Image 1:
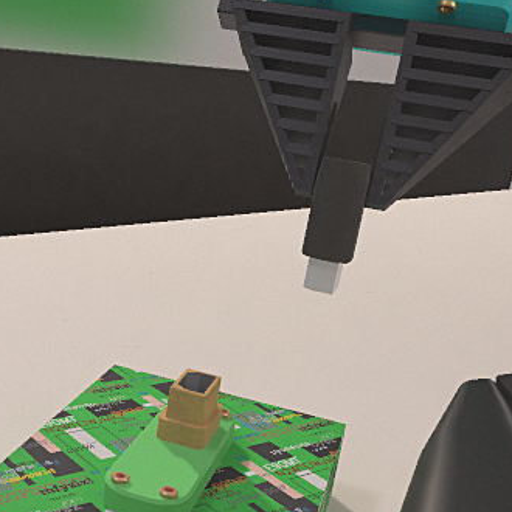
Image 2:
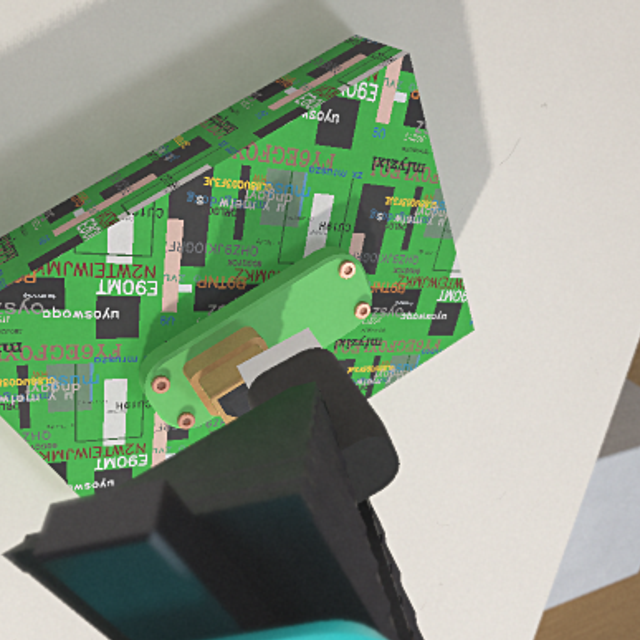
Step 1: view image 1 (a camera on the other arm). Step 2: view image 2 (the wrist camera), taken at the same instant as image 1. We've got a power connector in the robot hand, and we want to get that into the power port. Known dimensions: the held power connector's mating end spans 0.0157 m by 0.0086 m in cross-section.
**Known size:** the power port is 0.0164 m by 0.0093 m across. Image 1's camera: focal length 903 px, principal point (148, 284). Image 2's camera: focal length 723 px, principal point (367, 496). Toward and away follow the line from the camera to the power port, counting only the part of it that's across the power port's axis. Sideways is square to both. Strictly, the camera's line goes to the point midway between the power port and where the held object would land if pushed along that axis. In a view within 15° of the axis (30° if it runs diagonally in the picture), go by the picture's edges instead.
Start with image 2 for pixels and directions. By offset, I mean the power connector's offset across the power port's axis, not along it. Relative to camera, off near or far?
Near
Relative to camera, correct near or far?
Far
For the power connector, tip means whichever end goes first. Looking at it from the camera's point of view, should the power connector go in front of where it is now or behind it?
behind
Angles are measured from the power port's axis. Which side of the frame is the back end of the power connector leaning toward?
Left
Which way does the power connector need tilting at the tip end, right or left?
Left
